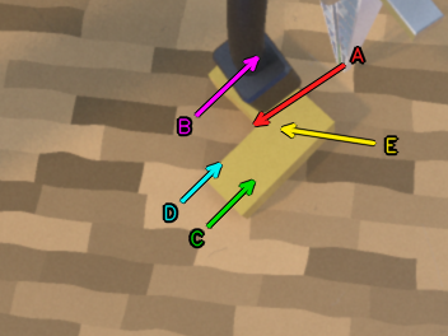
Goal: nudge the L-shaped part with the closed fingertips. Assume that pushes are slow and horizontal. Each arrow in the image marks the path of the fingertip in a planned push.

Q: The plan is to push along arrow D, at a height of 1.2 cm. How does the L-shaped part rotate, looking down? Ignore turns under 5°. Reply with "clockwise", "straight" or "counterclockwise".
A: straight
